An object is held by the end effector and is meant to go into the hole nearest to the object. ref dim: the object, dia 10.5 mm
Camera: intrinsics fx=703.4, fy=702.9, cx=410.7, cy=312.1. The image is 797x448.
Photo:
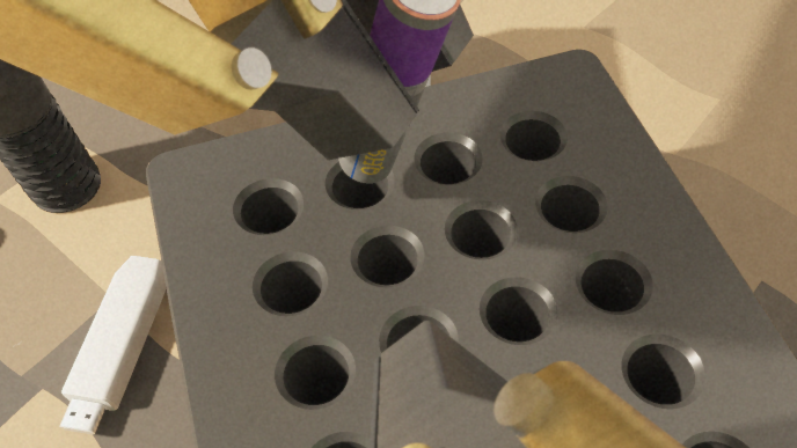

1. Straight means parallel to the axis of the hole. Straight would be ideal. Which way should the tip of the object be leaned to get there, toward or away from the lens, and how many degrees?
Toward the lens, 11.0°
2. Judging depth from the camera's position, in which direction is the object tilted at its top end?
Toward the camera's position
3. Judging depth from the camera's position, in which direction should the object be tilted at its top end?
Away from the camera's position
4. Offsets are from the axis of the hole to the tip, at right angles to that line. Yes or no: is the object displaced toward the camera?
Yes
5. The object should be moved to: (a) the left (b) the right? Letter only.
a
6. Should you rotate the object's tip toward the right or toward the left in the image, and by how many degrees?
Toward the right, 13.6°
